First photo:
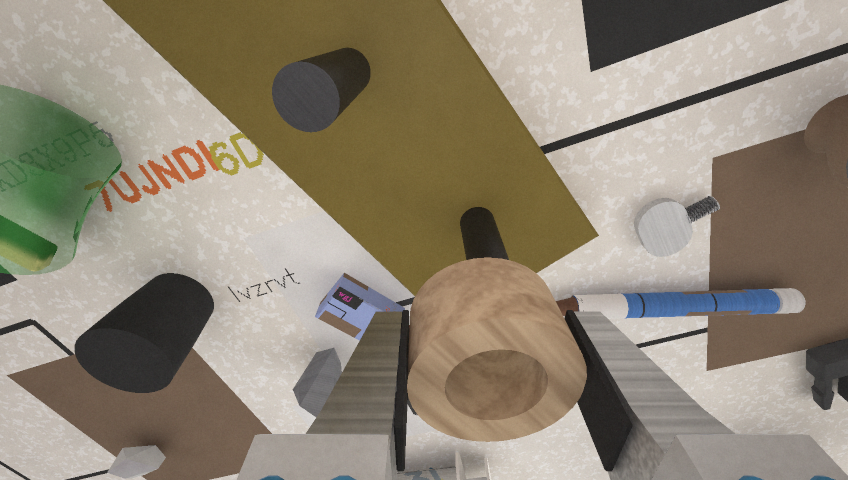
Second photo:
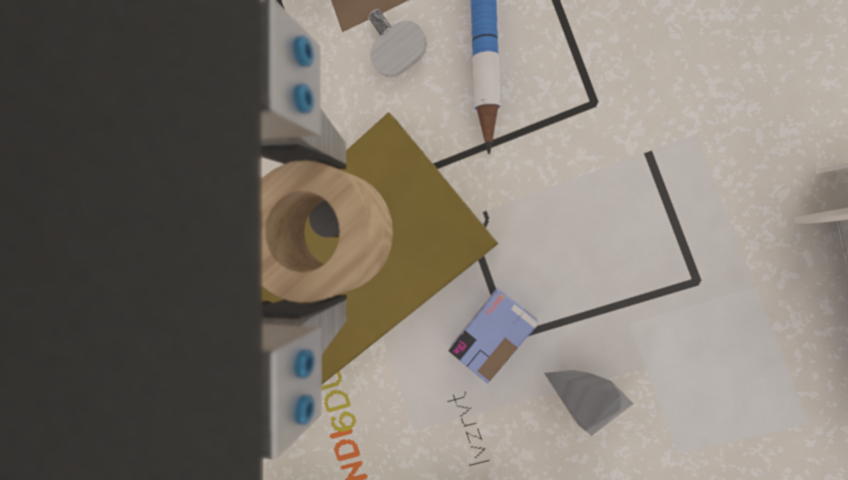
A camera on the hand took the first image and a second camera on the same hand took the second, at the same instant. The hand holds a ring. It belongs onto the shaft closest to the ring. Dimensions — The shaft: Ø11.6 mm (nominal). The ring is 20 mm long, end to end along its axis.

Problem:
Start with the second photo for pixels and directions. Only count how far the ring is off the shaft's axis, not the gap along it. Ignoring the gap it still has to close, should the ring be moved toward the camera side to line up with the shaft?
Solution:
No
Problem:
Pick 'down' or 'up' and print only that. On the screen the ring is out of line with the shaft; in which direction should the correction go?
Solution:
up
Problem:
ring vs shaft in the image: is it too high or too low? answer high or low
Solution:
low
